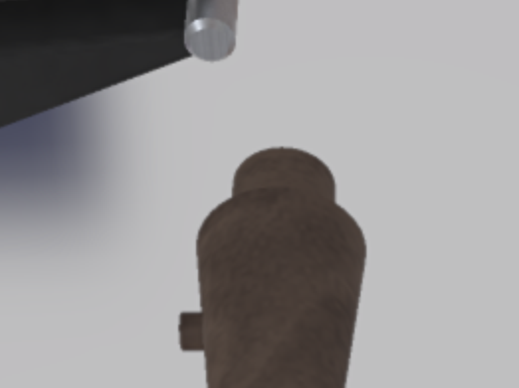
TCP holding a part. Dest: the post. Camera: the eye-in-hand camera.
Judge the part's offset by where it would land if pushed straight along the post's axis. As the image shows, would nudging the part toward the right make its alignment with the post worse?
Yes
